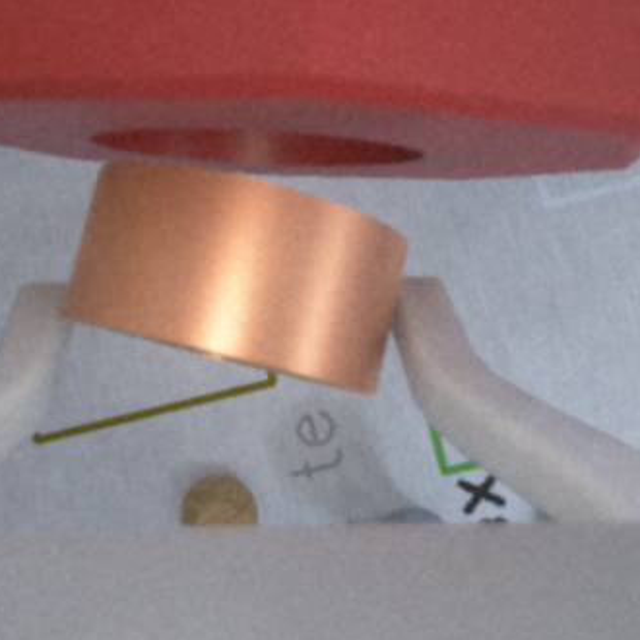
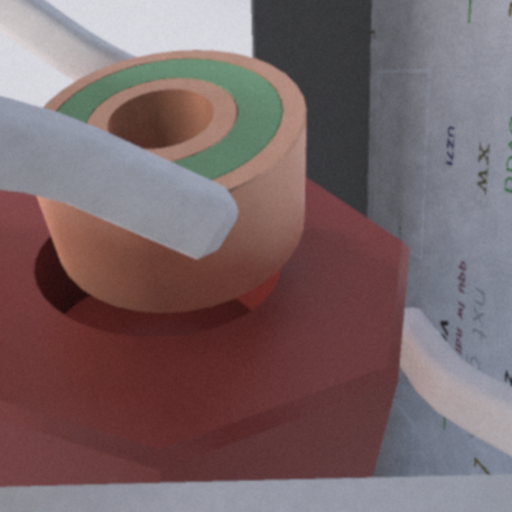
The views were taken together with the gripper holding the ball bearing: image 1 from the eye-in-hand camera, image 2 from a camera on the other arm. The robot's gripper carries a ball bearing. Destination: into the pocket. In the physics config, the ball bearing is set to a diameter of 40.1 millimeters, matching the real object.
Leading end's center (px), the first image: (252, 211)
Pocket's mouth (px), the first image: (255, 150)
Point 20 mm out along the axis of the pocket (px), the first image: (246, 311)
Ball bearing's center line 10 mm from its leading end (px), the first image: (233, 287)
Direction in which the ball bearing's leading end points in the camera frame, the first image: [0.24, -0.96, 0.15]
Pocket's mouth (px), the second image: (156, 257)
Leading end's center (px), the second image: (177, 217)
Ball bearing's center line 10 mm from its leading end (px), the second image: (168, 168)
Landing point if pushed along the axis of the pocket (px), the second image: (177, 256)
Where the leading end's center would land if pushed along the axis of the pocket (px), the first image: (255, 153)
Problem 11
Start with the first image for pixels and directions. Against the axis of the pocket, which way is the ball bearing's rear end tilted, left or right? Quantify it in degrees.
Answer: 10.7° left
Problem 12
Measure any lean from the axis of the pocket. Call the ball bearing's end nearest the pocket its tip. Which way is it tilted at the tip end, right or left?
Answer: right
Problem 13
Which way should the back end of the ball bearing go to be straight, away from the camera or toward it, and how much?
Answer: Away from the camera, 8.2 degrees.
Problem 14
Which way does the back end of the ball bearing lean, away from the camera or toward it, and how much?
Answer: Toward the camera, 8.2 degrees.
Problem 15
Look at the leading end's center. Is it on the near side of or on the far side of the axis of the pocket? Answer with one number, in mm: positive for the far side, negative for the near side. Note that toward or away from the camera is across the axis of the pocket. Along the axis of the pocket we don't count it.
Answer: 3.6
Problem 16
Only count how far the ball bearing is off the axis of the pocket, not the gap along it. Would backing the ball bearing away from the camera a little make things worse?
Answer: Yes
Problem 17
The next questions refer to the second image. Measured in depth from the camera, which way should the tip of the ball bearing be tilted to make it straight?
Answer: Toward the camera
